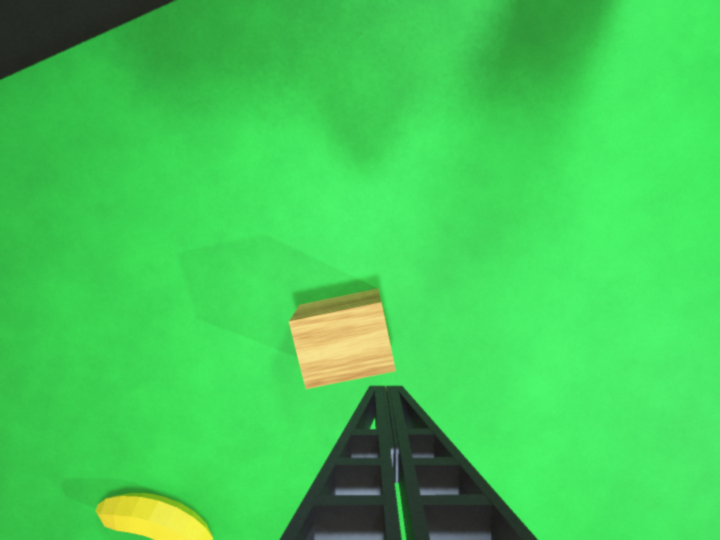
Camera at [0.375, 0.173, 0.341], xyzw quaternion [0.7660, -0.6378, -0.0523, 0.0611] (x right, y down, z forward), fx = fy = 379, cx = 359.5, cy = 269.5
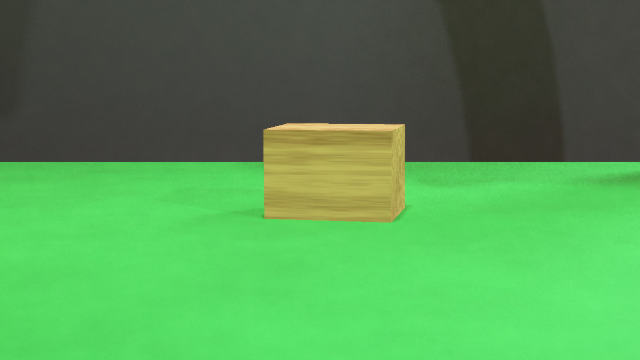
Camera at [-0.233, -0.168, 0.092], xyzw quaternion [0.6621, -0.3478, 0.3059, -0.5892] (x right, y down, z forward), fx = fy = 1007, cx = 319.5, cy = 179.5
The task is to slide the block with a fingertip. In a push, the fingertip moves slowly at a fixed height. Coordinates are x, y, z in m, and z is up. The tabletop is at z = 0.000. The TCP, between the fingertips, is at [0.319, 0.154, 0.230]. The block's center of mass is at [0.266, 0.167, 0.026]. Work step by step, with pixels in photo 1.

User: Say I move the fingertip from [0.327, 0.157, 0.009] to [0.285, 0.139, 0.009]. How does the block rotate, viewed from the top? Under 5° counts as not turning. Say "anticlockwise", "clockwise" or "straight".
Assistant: Center of mass: [344, 335]
Path: [368, 266] to [378, 314]
Looking along the push, its line passes 0.033 m left of the center of mass.
Pushing on the left turns it clockwise.
Answer: clockwise
